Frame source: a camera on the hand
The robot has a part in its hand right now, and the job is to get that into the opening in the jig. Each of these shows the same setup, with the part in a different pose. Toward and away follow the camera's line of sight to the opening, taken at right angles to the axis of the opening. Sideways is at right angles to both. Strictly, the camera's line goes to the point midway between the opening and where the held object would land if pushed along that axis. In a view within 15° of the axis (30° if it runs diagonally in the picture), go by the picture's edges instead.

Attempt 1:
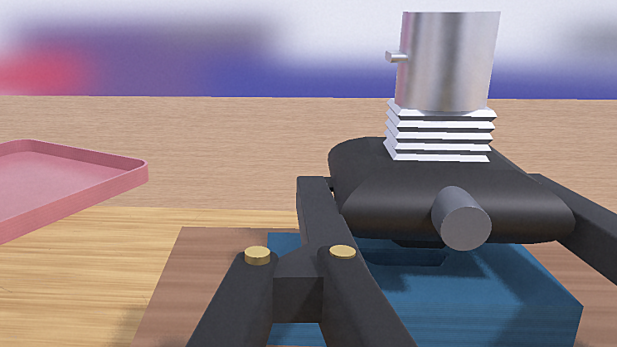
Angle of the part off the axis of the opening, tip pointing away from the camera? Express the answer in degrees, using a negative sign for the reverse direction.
0

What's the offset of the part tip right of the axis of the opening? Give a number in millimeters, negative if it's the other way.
4.1

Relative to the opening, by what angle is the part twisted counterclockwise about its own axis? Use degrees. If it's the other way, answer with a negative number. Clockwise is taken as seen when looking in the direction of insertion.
-2

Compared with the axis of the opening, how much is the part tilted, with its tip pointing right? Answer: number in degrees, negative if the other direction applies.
0

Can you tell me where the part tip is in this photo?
[420, 244]

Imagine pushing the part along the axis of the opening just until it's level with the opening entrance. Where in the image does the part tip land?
[419, 253]

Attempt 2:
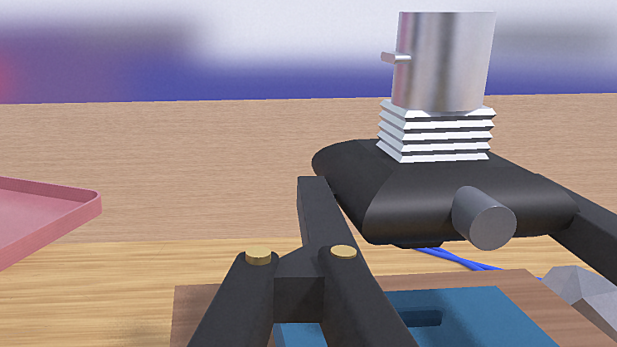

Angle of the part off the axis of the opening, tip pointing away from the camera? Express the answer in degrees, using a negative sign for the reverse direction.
0

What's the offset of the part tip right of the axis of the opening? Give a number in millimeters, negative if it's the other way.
0.5

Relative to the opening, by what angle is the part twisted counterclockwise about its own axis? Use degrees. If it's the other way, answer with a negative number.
1

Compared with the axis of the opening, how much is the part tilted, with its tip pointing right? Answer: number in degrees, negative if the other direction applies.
0

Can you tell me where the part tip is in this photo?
[417, 244]

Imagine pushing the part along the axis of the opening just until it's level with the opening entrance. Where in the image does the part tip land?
[408, 318]

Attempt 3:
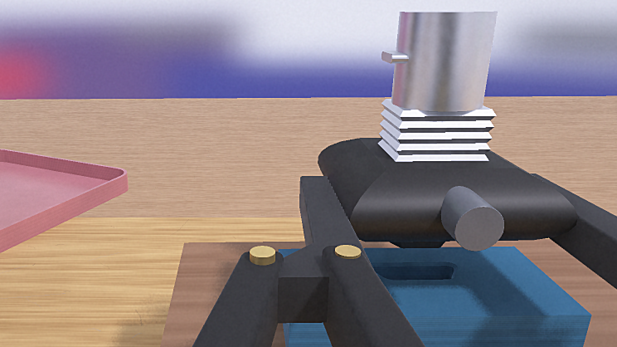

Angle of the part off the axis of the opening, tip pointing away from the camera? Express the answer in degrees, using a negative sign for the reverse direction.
0

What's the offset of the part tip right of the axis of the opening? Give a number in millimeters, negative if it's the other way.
0.0

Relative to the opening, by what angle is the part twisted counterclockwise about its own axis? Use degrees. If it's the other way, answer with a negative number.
0

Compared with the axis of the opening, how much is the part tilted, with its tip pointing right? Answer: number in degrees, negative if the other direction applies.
0

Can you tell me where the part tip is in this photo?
[418, 244]

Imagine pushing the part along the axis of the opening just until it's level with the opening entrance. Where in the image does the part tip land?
[415, 270]

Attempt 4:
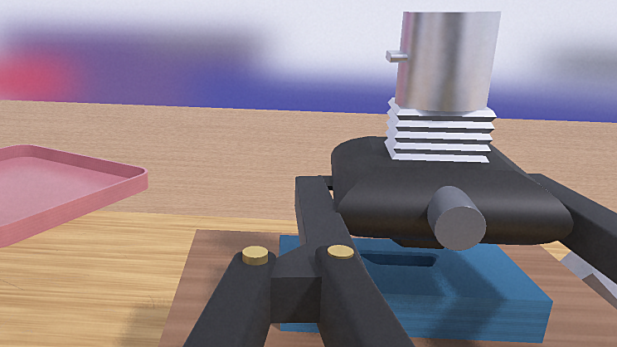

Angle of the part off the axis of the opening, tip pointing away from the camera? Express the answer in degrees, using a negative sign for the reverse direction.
2

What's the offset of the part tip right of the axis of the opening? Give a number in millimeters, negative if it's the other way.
5.1

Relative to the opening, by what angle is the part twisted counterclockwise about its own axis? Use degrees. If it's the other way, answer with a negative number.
-5

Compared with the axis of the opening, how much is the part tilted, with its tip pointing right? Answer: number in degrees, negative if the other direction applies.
1

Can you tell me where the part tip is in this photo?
[421, 244]

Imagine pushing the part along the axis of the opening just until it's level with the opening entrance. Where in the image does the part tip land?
[415, 283]

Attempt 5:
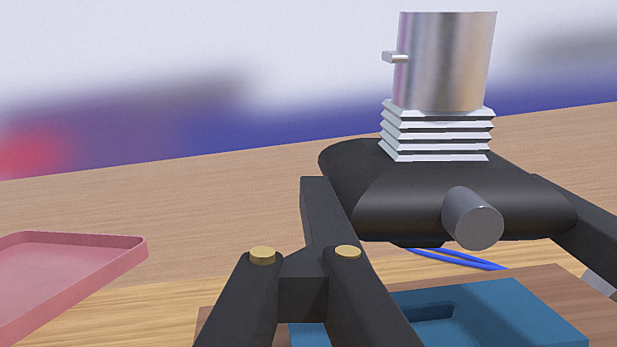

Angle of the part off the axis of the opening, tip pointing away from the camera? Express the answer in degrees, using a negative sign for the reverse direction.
3

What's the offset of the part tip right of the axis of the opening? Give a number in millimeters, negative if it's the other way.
1.4

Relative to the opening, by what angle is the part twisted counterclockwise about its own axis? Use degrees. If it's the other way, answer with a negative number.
0

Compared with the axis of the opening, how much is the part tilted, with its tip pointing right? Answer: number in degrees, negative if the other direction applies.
-8

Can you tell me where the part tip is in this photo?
[418, 244]

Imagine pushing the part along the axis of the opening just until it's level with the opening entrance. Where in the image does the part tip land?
[421, 317]

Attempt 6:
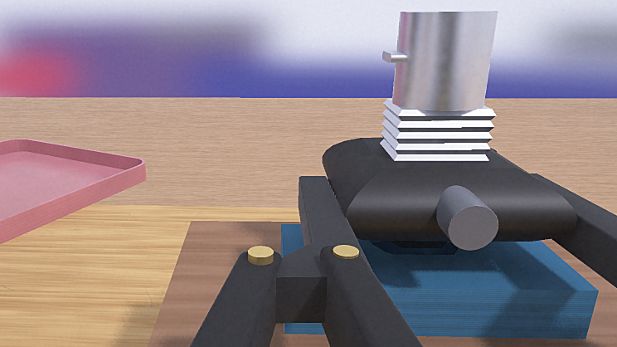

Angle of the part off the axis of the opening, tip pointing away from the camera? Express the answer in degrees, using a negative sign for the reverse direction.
0

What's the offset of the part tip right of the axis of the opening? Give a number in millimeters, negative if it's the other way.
0.3

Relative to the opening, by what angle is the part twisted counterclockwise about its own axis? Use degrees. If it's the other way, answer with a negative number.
0

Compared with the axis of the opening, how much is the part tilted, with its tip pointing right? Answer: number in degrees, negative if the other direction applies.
0

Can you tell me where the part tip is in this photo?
[419, 244]

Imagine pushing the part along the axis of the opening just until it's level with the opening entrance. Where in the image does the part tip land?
[419, 247]
